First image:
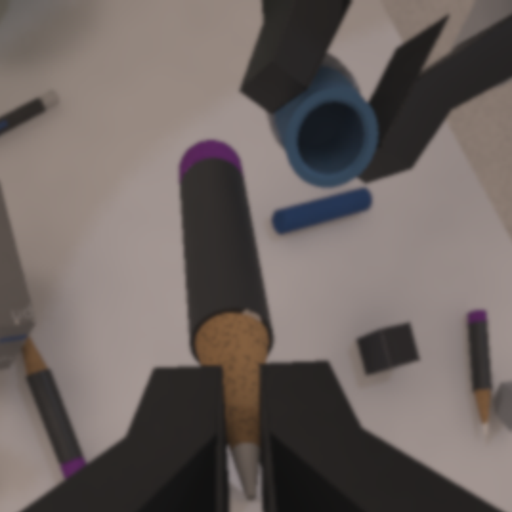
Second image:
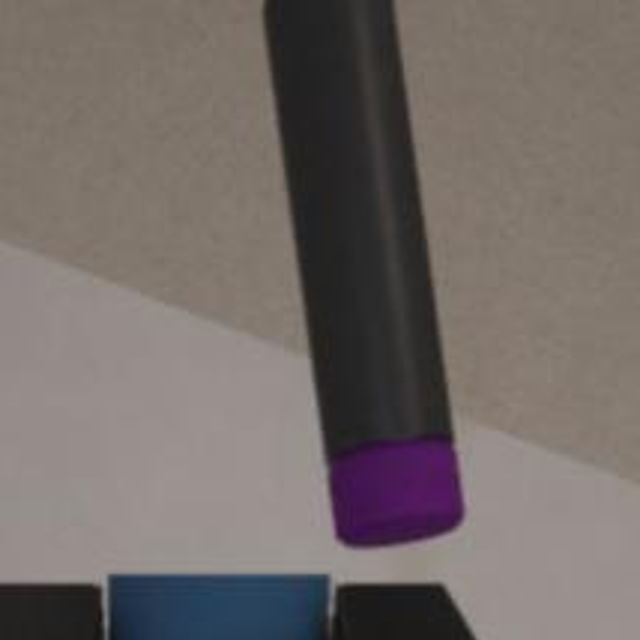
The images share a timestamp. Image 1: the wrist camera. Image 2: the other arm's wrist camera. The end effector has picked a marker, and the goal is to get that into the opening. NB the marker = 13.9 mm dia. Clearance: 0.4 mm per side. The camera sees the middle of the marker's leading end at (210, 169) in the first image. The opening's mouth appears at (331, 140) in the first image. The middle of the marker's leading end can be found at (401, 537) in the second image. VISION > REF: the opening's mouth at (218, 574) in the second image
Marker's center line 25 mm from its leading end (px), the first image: (218, 233)
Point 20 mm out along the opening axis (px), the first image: (346, 167)
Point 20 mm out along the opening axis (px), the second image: (218, 344)
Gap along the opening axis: 0.004 m
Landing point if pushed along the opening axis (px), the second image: (400, 574)
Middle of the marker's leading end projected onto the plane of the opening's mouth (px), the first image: (210, 164)
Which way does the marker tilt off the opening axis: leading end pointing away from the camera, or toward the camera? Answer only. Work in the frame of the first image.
Toward
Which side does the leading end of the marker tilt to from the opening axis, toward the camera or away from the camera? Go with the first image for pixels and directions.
Toward
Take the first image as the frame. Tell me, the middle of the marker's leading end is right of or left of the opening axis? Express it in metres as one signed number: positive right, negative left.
-0.027
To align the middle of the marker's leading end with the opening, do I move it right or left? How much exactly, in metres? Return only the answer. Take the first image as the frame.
Right, 0.027 m
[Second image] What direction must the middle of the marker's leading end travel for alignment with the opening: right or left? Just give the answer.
Left
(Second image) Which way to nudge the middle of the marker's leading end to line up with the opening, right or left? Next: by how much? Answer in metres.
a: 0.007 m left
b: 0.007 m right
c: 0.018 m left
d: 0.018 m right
c
